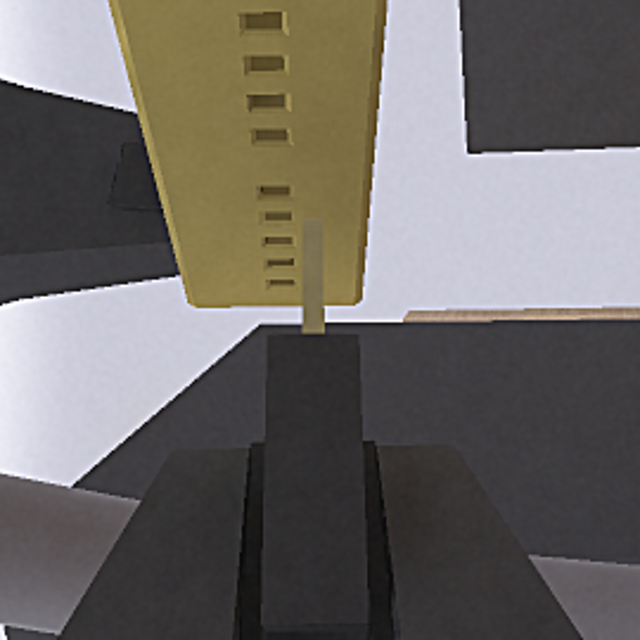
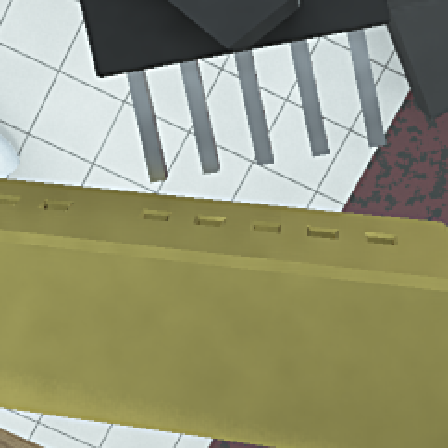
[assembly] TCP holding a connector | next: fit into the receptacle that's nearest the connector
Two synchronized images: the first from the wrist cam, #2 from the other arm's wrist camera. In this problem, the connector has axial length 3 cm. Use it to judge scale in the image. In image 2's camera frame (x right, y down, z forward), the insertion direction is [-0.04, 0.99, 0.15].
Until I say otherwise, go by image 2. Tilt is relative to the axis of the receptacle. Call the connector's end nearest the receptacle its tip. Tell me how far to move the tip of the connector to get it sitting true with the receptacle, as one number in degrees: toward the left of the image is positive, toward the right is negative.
15°
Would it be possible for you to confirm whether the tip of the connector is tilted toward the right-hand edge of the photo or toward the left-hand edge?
It is tilted toward the right-hand edge.
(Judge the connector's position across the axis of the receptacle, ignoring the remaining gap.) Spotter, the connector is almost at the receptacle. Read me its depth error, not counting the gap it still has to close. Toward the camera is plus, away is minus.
-2.7 mm
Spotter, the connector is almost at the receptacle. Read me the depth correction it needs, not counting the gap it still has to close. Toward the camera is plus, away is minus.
+2.7 mm
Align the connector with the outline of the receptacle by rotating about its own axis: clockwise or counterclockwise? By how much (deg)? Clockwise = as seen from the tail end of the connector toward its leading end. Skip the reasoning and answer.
0 degrees
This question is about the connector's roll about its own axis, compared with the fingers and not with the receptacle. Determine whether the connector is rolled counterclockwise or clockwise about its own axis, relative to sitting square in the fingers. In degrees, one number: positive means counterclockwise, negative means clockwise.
0
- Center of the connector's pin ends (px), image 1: (313, 302)
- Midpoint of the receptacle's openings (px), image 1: (279, 242)
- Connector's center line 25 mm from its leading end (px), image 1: (315, 623)
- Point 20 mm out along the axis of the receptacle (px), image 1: (279, 497)
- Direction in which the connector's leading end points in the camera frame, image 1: [0.00, -0.72, 0.69]
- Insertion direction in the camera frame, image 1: [-0.01, -0.88, 0.48]
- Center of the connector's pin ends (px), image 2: (265, 162)
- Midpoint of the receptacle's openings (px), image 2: (265, 226)
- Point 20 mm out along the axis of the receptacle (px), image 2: (279, 6)
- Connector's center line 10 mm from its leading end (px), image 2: (244, 57)
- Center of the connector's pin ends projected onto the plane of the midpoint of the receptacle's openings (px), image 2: (262, 216)
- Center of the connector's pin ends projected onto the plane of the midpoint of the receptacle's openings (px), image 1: (312, 240)
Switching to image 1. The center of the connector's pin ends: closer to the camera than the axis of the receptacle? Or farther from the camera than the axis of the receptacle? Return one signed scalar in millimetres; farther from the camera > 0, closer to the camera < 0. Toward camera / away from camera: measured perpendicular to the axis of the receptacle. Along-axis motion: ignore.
-0.5
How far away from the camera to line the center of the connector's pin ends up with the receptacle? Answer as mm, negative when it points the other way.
0.5
